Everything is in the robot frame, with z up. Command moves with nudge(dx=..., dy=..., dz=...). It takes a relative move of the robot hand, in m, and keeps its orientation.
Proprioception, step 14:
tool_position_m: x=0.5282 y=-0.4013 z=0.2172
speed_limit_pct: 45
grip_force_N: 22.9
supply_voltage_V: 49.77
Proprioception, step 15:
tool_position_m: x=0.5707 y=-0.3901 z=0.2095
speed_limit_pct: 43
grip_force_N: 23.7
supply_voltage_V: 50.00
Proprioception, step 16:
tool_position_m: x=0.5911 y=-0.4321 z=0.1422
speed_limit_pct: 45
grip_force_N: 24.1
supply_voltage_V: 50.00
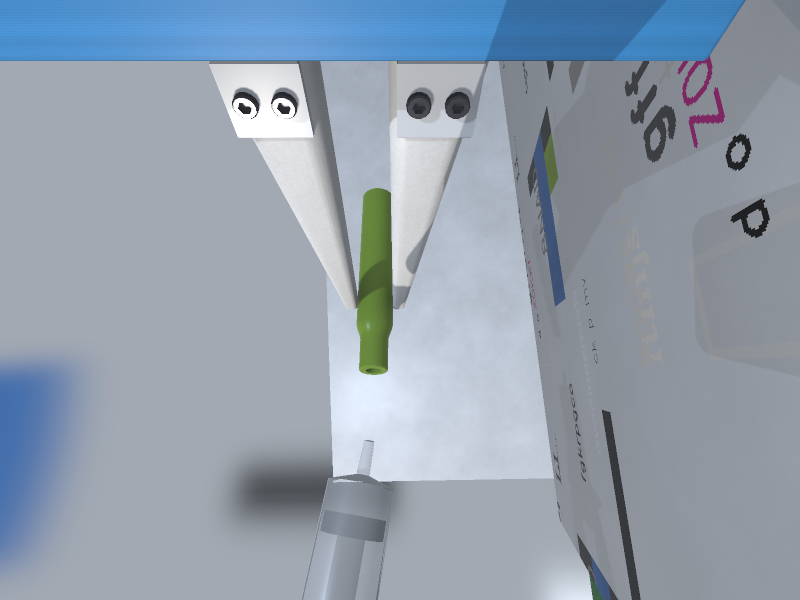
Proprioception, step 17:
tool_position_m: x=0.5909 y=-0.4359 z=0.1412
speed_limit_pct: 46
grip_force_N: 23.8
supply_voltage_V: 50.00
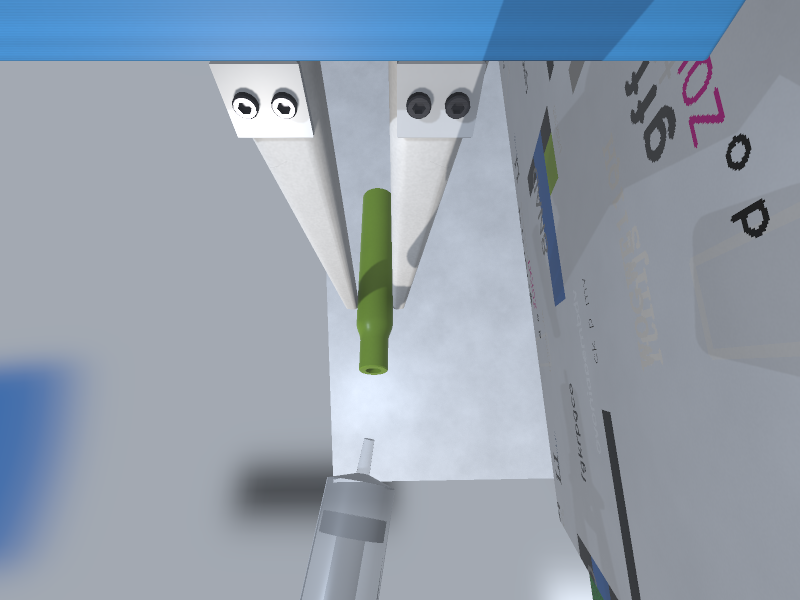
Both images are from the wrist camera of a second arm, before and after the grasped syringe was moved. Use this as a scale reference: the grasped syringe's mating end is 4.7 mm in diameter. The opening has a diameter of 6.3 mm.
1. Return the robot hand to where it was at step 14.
nudge(dx=-0.0627, dy=0.0346, dz=0.0760)
